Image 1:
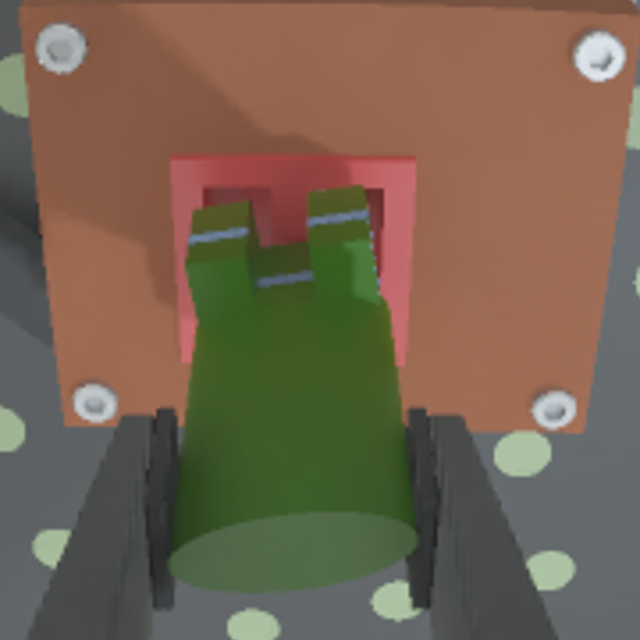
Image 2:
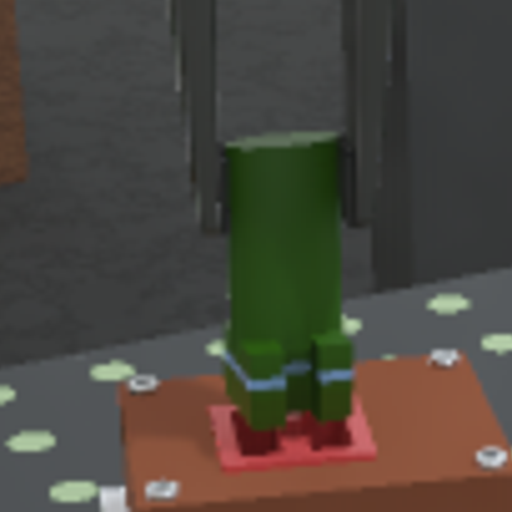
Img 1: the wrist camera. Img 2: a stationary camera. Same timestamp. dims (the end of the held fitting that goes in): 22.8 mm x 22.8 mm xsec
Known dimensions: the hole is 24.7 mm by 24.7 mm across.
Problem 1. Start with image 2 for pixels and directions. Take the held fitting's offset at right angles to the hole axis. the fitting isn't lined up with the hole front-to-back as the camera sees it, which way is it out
back, away from the camera
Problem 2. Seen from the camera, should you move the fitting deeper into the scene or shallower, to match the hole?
Shallower
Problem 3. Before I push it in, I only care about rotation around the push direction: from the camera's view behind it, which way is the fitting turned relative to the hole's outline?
Counterclockwise
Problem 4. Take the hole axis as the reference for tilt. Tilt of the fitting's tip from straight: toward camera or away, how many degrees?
Toward, 2.2°
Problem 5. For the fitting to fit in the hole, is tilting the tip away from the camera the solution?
Yes
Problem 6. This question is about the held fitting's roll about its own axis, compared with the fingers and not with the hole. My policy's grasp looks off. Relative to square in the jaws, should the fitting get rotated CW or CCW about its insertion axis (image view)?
CW
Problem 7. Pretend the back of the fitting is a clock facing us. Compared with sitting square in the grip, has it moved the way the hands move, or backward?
It has moved backward, 9.2°.
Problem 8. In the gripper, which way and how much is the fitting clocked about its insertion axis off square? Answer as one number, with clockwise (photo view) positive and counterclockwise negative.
-9.2°
